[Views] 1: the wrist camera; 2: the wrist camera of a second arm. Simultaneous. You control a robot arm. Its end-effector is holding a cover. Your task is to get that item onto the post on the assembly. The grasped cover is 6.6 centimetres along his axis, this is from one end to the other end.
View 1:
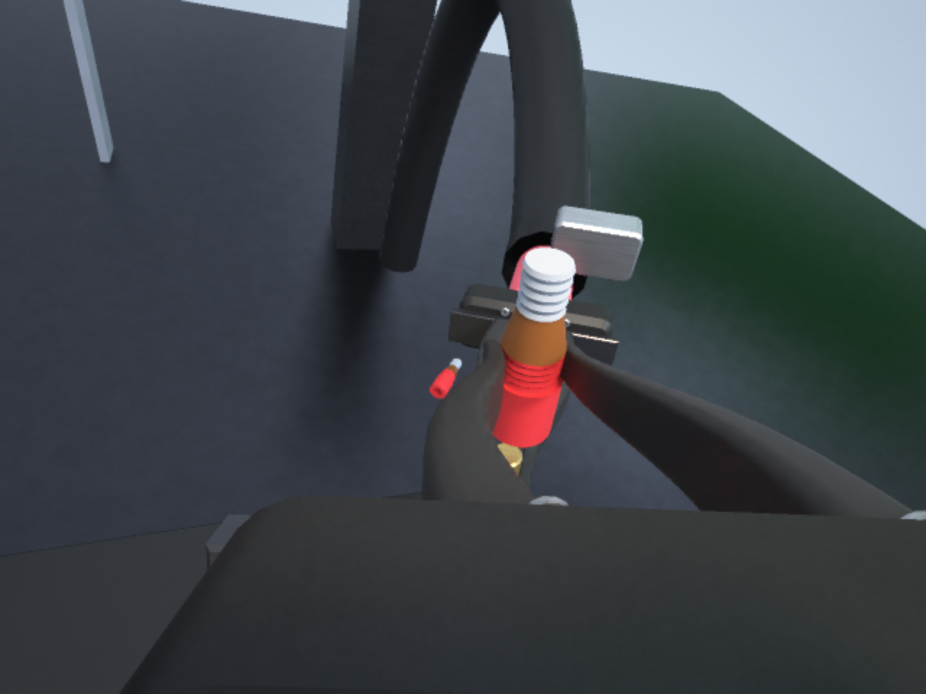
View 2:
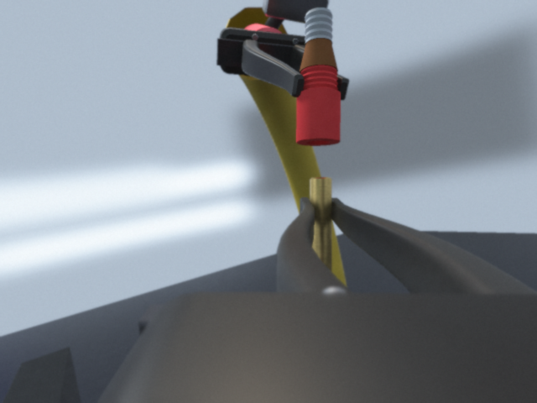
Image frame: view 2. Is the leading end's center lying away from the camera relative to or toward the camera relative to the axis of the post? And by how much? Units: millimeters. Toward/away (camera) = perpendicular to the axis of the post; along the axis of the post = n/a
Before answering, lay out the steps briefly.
View 2: leading end at (318, 142), post at (321, 177)
View 1: leading end at (518, 421), post at (507, 453)
Let g be the gap along the axis, d the offset away from view 2's camera, and s the offset to the right in view 2
s ≈ -1.5 mm
In view 2 it looks 18.2 mm out along the axis: 1.0 g - 0.05 d = 18.2
In view 1 it looks 11.4 mm out along the axis: 0.61 g - 0.78 d + 0.13 s = 11.4
Solving: g = 18.2 mm, d = -0.7 mm
So: Toward, 0.7 mm
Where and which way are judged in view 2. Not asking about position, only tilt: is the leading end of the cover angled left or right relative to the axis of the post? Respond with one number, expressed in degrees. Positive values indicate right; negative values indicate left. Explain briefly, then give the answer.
Leading end at (318, 142)
50 mm back along its center line: (318, 45)
If it were straight, that would be at (318, 45)
The difference has a component of 0.4 px right
At about 1.97 px/mm, that's 0.4 / 1.97 = 0.2 mm
Its rear end leans asin(0.2 / 50) = 0° that way
So: 0
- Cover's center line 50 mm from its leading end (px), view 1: (540, 307)
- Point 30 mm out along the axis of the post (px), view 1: (518, 398)
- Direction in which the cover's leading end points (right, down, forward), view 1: [-0.06, 0.74, 0.67]
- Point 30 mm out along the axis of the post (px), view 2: (321, 119)
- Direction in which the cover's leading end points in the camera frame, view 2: [0.00, 1.00, 0.02]
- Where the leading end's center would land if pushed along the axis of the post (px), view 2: (318, 177)
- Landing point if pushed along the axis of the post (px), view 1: (511, 453)
